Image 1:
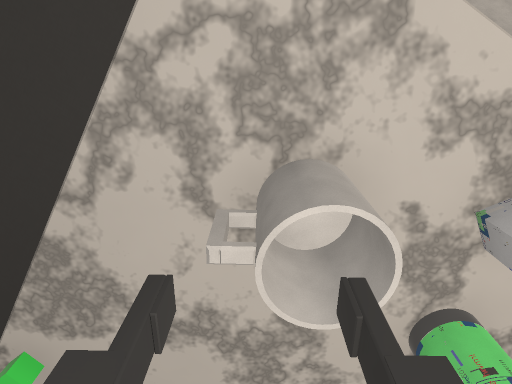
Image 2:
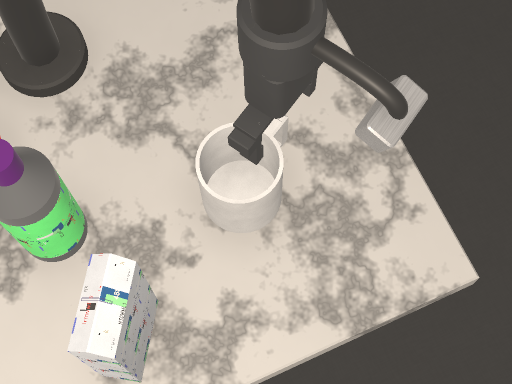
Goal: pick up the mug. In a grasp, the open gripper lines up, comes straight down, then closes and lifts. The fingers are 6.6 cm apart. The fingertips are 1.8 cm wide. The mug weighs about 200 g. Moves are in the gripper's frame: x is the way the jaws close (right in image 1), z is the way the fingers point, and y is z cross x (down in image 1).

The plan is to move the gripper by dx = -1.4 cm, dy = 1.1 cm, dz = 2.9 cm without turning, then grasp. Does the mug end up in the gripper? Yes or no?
No

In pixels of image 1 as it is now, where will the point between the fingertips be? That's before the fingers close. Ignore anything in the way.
[228, 272]

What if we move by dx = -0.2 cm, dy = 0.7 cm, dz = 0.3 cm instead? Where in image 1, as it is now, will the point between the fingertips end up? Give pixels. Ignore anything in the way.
[250, 302]

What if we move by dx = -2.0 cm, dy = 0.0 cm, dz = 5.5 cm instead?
[222, 230]

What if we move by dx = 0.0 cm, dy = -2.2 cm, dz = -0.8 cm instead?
[256, 256]

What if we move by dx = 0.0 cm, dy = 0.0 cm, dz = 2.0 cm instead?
[256, 265]

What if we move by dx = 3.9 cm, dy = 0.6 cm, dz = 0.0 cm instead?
[350, 306]

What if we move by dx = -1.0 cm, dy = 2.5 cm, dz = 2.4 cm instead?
[236, 303]

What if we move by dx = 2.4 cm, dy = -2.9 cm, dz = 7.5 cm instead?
[299, 170]

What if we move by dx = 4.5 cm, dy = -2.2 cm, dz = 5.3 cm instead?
[342, 196]
